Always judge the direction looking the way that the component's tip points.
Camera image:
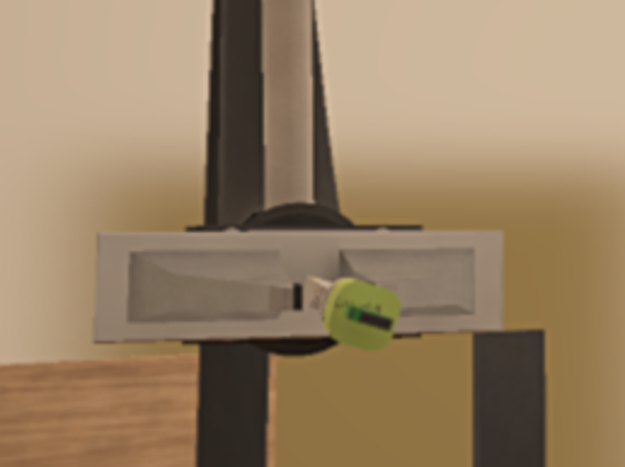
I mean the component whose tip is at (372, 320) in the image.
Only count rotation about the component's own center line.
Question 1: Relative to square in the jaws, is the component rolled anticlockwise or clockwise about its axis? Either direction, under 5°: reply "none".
Anticlockwise
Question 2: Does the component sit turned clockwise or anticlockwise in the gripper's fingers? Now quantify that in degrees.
18° anticlockwise
